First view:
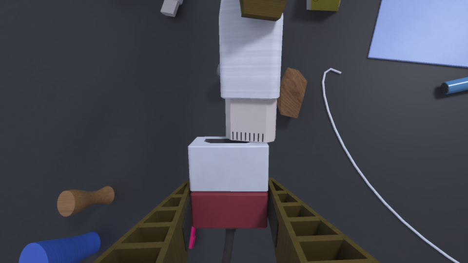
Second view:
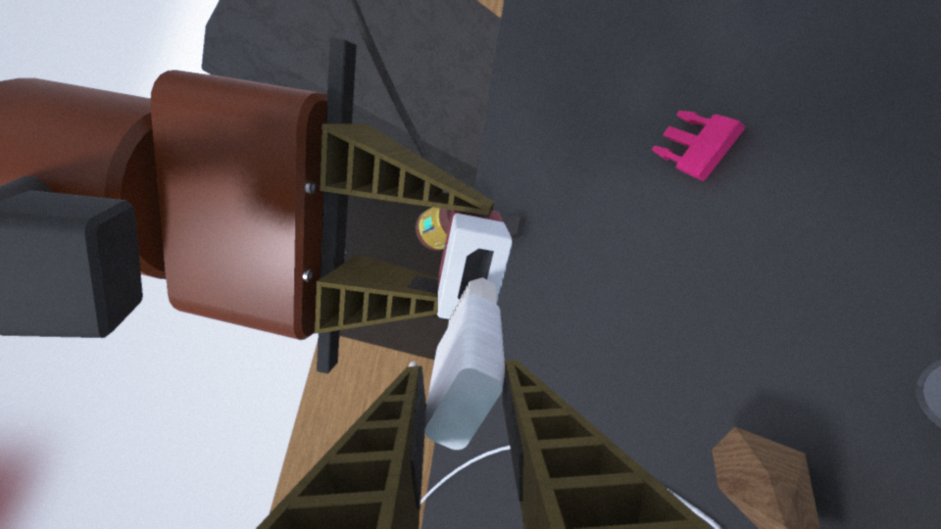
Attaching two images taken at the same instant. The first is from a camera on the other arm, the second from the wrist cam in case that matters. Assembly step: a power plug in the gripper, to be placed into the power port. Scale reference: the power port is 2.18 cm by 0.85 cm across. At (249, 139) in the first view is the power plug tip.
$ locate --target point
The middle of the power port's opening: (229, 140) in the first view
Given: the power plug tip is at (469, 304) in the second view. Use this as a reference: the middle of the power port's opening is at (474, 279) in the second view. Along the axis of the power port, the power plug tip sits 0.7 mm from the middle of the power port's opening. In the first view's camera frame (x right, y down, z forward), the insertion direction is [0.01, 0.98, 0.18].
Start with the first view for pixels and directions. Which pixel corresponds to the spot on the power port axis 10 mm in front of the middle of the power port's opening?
(228, 118)
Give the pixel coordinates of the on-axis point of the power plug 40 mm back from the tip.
(250, 40)
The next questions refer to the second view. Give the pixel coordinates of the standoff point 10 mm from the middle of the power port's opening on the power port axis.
(476, 291)
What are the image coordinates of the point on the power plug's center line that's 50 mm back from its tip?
(463, 399)
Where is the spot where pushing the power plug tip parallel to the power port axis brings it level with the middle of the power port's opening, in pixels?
(469, 303)
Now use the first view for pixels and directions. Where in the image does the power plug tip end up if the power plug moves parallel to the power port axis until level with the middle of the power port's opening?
(249, 140)
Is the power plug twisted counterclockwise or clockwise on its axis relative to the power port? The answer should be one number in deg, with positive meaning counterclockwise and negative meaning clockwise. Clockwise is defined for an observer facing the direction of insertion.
-15.2
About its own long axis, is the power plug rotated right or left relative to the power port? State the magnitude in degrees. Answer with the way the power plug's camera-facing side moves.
Left, 15.2°
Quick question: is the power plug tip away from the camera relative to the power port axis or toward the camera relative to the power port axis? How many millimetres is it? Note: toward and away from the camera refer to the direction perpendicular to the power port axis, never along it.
Away, 0.3 mm
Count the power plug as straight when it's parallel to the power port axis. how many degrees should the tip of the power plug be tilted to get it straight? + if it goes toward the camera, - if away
+5.1°
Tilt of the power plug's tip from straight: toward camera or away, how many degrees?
Away, 5.1°
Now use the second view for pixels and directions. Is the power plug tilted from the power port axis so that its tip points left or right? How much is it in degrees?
Right, 4.9°
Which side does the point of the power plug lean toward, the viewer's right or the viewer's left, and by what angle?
The viewer's right, 4.9°
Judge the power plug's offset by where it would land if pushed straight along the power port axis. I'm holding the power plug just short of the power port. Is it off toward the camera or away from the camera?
It's off away from the camera.
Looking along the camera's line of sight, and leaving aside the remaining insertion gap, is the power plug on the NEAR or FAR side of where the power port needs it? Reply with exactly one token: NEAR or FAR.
FAR
